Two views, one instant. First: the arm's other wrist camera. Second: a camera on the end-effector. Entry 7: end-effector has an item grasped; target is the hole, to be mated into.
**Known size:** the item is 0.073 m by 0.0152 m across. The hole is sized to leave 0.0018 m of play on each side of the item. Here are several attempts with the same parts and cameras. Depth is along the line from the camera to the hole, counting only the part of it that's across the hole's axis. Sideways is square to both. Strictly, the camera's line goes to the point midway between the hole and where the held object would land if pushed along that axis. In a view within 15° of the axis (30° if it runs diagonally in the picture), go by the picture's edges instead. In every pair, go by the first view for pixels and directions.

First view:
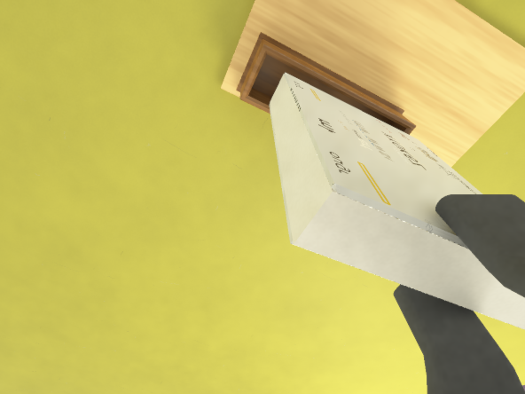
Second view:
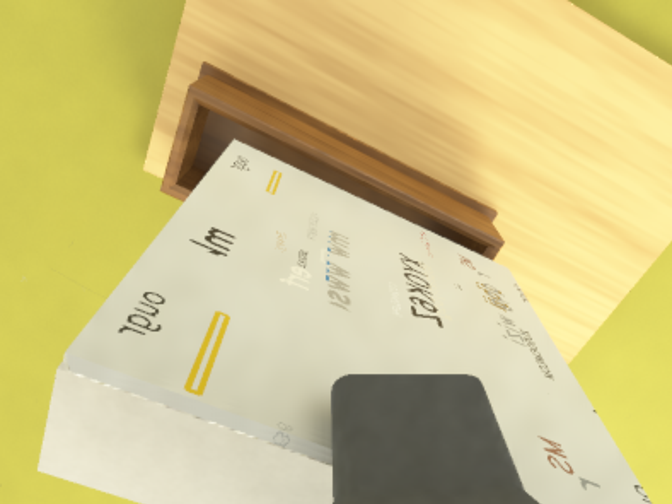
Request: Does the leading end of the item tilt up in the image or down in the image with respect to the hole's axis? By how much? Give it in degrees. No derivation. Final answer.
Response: 0.0°
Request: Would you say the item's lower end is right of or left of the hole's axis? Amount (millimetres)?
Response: 7 mm right
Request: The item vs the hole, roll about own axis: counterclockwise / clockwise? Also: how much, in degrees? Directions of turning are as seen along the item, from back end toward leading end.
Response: 0.7° counterclockwise
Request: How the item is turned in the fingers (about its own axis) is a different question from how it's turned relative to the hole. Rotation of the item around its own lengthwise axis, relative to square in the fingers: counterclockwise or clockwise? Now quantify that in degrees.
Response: 23.6° clockwise
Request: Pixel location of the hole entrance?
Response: (329, 113)

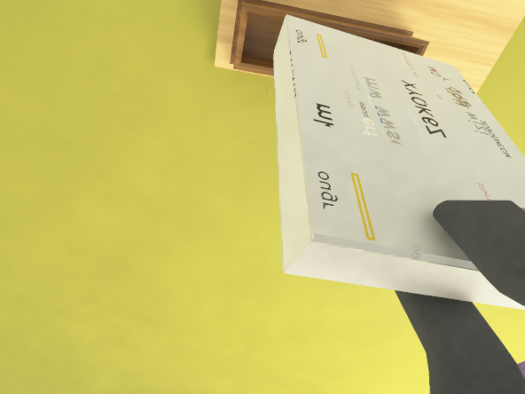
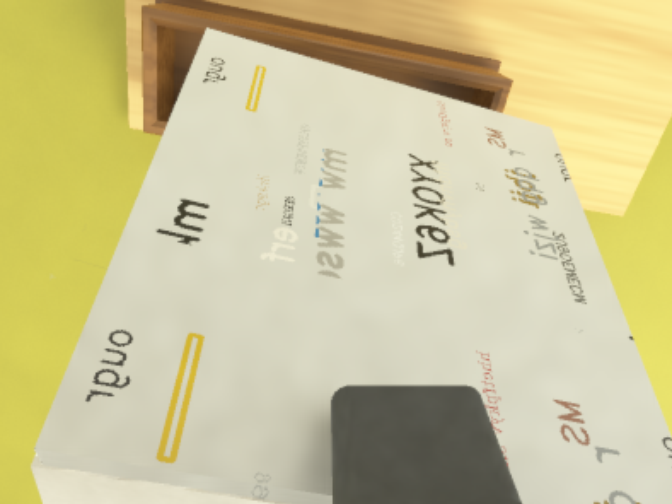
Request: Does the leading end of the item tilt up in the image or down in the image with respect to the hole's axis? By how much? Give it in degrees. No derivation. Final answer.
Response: 16.3° up
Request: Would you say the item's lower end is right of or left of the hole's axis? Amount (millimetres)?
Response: 11 mm right
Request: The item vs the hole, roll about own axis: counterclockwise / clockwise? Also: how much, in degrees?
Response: 4.7° clockwise
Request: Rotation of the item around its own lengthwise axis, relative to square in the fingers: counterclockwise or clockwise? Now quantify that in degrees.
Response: 14.5° clockwise
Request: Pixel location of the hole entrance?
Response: (329, 55)

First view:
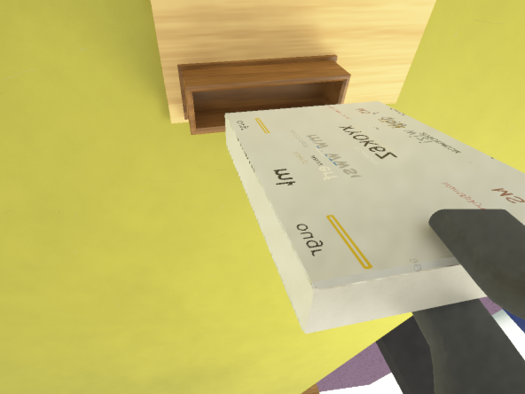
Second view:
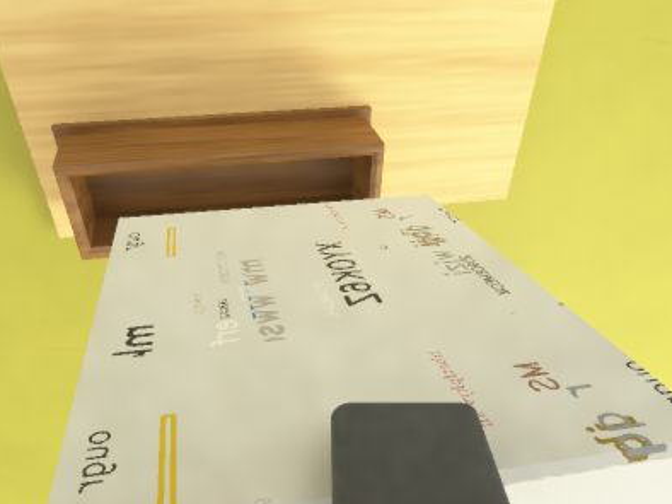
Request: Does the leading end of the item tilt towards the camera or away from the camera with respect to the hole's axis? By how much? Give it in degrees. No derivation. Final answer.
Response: 7.1° away
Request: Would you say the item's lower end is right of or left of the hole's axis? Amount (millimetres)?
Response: 8 mm right
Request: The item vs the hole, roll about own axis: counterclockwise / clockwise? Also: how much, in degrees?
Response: 0.4° clockwise
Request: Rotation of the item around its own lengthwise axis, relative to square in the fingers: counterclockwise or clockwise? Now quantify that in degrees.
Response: 0.8° counterclockwise
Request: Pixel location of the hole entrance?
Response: (270, 105)

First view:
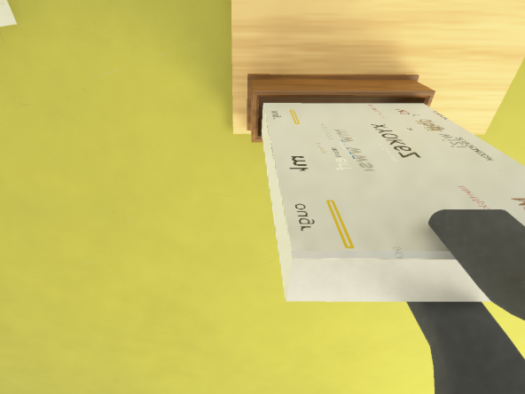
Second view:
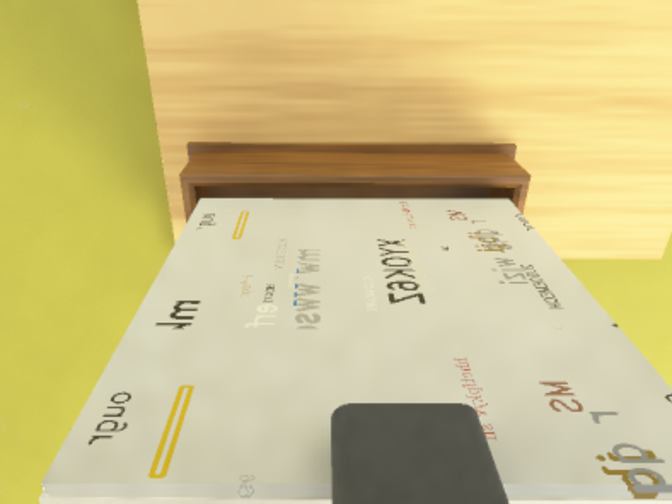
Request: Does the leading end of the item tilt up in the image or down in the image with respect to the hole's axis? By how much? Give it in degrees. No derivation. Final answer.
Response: 0.0°
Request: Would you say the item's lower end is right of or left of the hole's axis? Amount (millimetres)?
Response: 0 mm
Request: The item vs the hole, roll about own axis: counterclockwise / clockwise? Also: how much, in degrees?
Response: 0.0°
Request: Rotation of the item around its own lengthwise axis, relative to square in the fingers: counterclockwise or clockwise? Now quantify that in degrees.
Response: 0.0°
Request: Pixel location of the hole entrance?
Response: (339, 118)

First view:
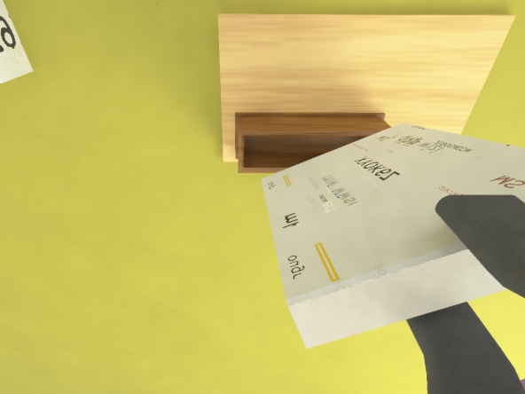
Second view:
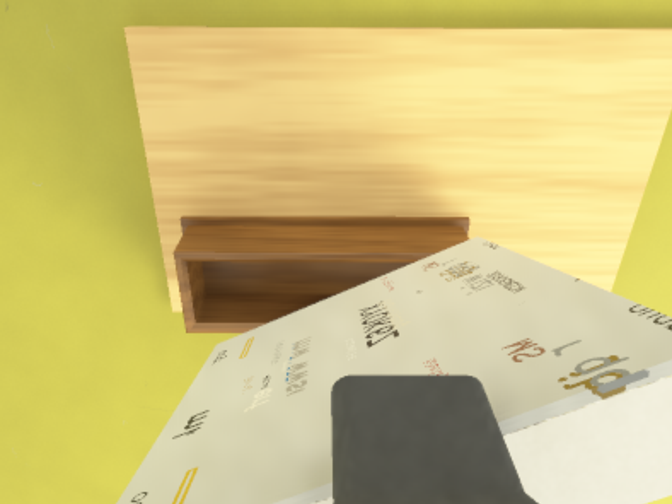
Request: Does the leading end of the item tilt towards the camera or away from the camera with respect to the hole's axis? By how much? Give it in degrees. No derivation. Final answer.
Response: 12.4° away
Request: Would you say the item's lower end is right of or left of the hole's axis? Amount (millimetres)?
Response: 6 mm right
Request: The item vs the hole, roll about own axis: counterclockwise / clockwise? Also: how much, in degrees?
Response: 22.8° counterclockwise
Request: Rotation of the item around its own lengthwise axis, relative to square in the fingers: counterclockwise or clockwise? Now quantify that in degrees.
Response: 22.8° counterclockwise
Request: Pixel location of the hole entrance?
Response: (313, 153)

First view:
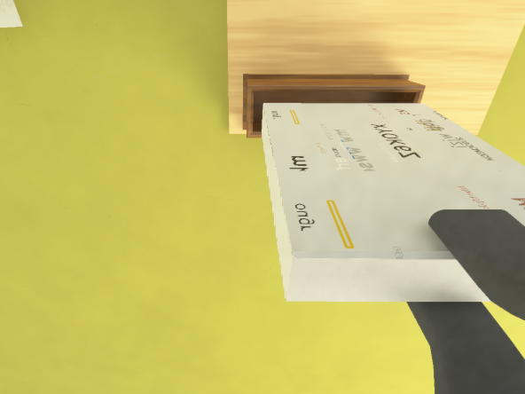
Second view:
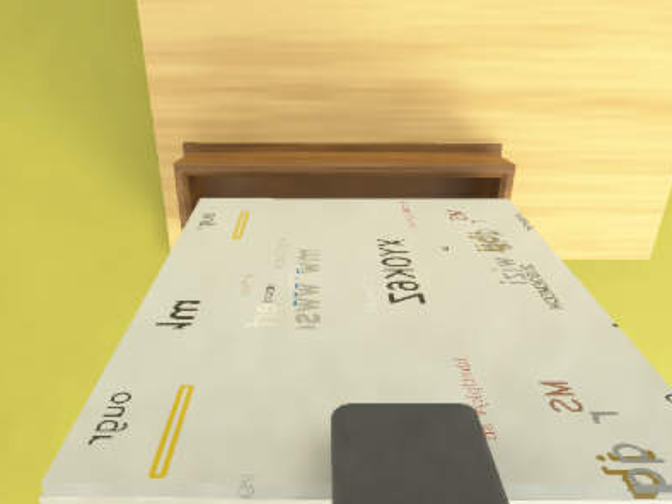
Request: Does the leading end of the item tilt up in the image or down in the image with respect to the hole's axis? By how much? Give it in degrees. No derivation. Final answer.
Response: 5.4° up
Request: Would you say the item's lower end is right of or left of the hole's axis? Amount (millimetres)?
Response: 2 mm right
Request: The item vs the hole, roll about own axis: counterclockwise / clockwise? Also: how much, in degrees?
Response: 0.0°
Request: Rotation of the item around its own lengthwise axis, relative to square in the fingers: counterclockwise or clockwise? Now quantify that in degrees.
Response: 0.0°
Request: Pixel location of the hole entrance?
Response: (332, 113)
